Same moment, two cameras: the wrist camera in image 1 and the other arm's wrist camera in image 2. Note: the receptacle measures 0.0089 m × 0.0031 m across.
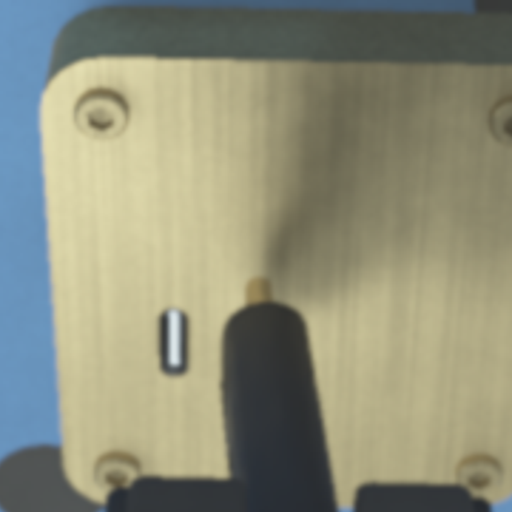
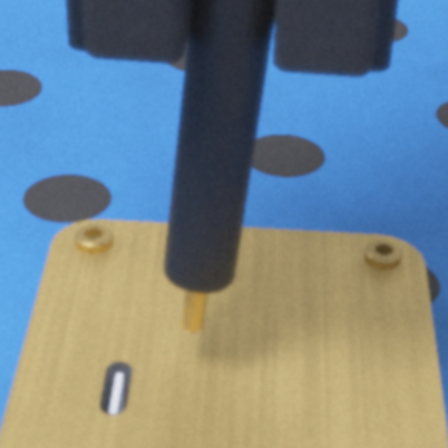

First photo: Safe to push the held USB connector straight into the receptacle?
Not yet. Swing the held USB connector's tail end 5.2 deg left and 3.1 deg away from the camera, pivoting on its tip. Move the held USB connector 8 mm left and 8 mm away from the camera. Then guide it straight in.
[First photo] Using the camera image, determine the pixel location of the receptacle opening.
x=173, y=343
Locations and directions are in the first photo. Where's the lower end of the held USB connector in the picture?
x=257, y=311
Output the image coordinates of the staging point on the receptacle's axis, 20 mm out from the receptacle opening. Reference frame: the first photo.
x=163, y=487
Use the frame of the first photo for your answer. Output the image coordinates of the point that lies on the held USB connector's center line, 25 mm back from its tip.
x=281, y=488
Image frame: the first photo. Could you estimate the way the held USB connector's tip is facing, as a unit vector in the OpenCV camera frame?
[-0.13, -0.54, 0.83]
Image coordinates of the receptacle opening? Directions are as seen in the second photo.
x=116, y=387
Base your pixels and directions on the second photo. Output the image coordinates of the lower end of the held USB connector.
x=194, y=312
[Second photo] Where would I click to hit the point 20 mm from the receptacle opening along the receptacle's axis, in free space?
x=109, y=241
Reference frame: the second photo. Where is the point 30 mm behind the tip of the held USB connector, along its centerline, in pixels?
x=226, y=68
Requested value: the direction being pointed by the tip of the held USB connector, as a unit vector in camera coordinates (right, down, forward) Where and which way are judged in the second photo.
[-0.15, 0.78, 0.61]
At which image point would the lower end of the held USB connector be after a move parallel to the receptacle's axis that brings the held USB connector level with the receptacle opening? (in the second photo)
x=193, y=344
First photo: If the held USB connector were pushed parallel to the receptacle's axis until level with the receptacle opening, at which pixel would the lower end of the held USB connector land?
x=257, y=279
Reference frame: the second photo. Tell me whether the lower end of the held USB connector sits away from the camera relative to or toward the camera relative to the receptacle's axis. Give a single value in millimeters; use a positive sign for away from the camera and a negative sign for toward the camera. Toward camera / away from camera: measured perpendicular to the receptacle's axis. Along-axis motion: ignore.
7
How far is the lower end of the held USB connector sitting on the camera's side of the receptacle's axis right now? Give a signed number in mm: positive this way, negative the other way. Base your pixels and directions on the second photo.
-7
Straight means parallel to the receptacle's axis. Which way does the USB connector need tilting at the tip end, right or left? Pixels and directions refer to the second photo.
Right
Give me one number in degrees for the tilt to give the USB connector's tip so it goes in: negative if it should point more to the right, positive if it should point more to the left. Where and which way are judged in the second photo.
-5.5°
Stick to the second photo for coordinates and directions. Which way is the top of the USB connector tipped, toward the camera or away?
away
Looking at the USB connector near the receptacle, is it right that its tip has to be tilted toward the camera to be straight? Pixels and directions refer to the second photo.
No
